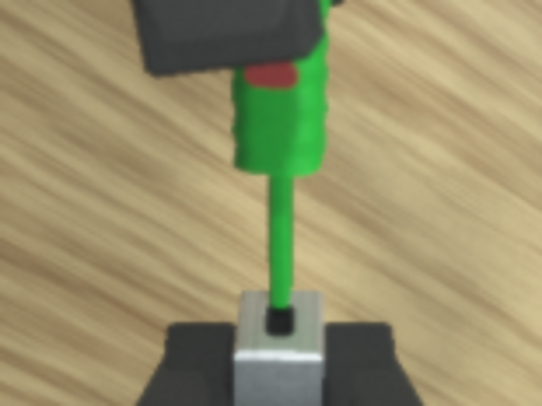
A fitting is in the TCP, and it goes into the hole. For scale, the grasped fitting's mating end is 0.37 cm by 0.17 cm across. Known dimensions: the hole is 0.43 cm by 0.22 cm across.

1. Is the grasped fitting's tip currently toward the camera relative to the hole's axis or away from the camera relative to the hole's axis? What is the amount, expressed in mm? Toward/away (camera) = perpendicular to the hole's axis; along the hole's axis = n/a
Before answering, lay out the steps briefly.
Tip at [281, 295], hole at [280, 320]
Gap along the axis ≈ 0.2 mm
Pushed straight in, it lands at [281, 297]
Its miss has a component of 22.7 px away from the camera
Scale that way ≈ 7.25 px/mm
Offset = 22.7 / 7.25 = 3.1 mm
So: away, 3.1 mm
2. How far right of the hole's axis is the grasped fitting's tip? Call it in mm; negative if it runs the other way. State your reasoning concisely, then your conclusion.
Tip at [281, 295], hole at [280, 320]
Gap along the axis ≈ 0.2 mm
Pushed straight in, it lands at [281, 297]
Its miss has a component of 0.9 px right
Scale that way ≈ 12.12 px/mm
Offset = 0.9 / 12.12 = 0.1 mm
So: 0.1
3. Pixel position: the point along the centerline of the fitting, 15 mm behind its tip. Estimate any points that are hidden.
[280, 132]
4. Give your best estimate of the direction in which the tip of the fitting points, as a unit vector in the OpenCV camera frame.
[0.00, 0.88, 0.47]
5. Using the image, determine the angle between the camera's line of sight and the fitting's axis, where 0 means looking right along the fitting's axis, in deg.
56°
